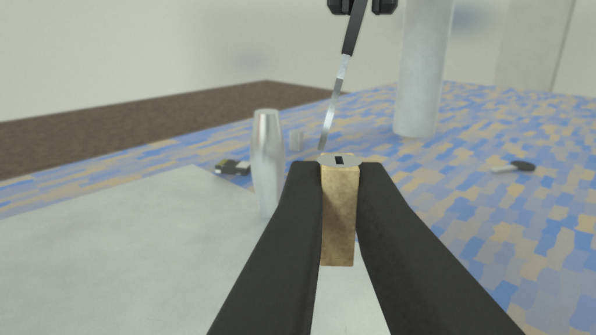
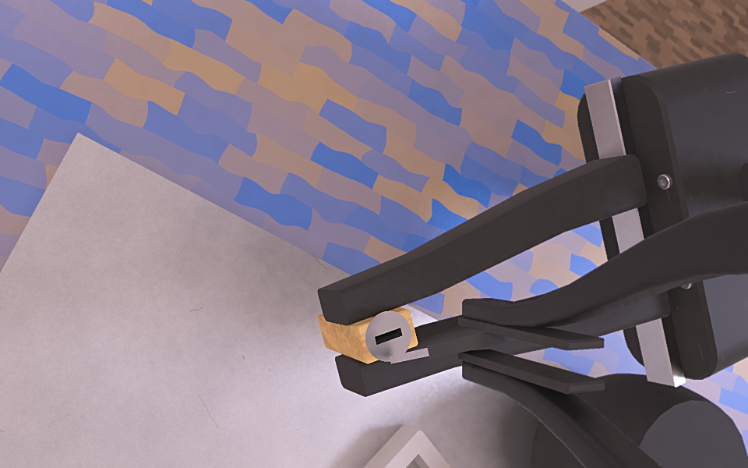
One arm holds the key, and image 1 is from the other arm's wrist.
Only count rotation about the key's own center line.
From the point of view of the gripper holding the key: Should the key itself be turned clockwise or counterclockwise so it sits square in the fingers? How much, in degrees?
7° clockwise
